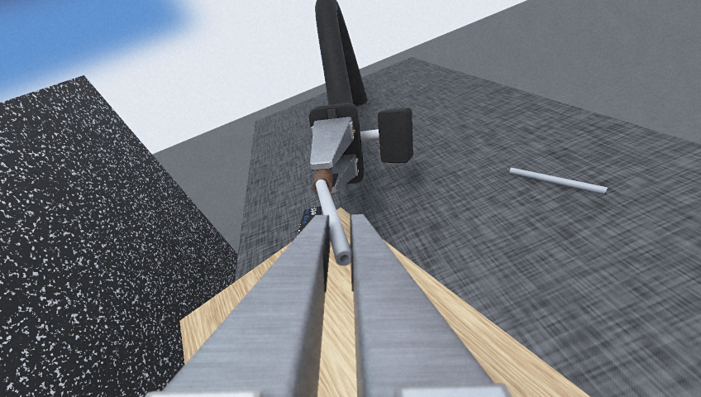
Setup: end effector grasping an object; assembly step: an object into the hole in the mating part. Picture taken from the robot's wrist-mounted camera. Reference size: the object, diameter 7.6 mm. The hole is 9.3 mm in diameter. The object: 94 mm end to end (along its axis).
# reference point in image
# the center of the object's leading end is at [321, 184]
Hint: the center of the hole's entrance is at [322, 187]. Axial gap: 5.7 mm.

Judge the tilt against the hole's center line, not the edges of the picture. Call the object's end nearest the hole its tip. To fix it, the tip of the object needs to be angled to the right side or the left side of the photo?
It needs to be angled to the right side.

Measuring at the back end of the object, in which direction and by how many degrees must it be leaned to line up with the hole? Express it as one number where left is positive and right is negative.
+9°

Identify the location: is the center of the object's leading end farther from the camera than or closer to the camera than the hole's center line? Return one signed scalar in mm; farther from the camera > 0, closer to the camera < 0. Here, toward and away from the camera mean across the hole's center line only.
-4

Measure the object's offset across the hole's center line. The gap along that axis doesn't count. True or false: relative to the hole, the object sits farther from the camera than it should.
False

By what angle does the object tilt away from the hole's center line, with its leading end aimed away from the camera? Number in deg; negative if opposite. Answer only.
2

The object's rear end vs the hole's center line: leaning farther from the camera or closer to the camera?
closer

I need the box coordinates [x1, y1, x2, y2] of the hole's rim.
[316, 181, 328, 193]

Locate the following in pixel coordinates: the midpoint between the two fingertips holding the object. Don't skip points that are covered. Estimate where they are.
[339, 230]

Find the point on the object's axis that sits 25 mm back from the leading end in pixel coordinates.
[325, 197]

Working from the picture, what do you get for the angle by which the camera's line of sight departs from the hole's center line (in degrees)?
20

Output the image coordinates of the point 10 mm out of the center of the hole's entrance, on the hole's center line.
[321, 192]

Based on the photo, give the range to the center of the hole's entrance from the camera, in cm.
20.7 cm

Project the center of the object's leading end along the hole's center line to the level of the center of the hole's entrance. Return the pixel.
[321, 181]
